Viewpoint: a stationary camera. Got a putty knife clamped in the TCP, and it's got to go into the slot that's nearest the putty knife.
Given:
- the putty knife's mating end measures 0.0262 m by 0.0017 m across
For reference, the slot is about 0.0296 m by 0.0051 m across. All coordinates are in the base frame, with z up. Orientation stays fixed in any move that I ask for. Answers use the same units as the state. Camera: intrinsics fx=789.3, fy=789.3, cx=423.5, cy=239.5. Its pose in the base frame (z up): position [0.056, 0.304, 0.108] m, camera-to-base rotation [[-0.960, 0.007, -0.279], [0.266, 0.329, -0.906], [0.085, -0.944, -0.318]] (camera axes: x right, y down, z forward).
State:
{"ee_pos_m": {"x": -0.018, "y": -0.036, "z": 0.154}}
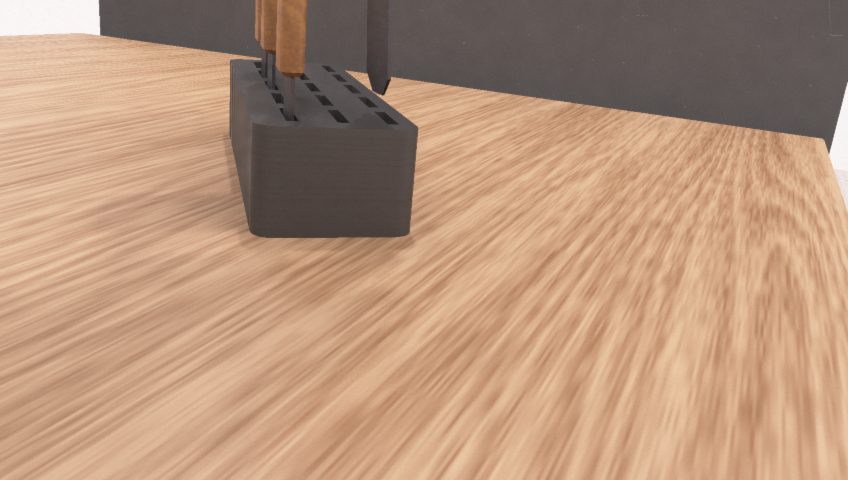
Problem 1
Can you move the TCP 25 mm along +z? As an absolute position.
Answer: {"x": -0.018, "y": -0.036, "z": 0.179}
